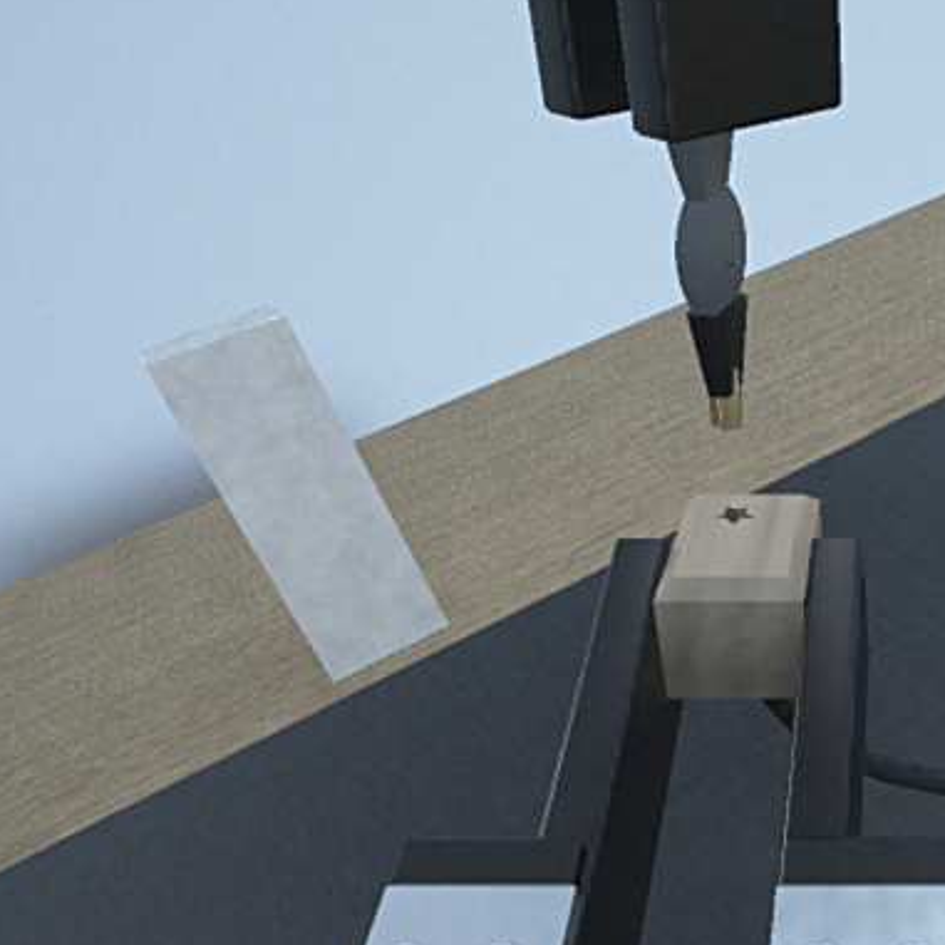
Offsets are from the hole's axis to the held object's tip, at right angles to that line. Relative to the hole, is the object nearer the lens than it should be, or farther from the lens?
Nearer

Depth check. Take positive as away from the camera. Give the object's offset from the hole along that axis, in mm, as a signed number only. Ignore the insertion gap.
-2.7

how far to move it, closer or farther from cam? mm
farther, 2.7 mm
